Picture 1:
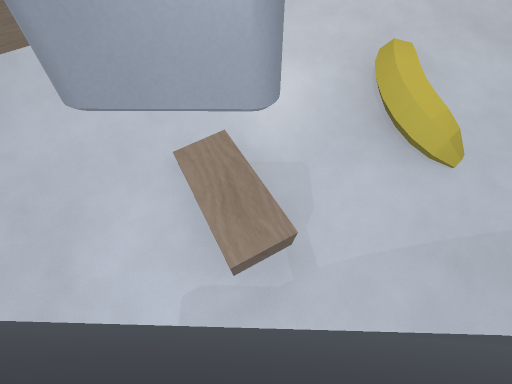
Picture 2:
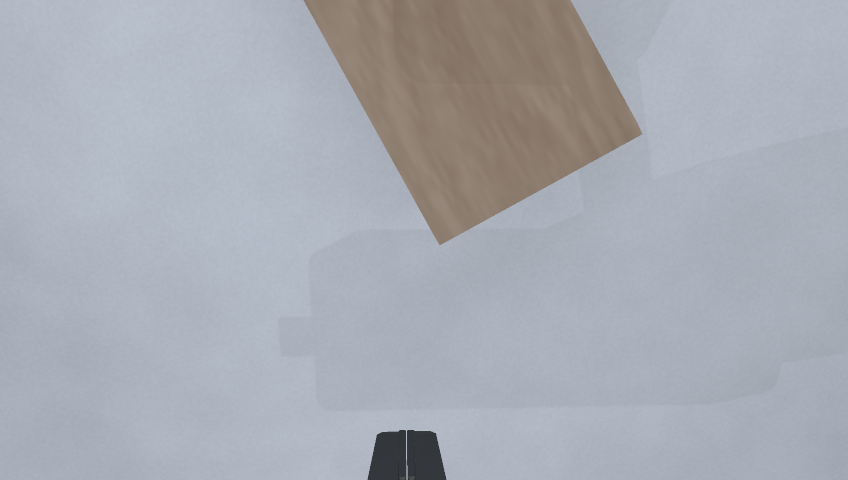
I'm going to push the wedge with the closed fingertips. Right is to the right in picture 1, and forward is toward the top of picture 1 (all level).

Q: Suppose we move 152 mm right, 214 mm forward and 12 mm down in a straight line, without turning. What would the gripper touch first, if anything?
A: The wedge
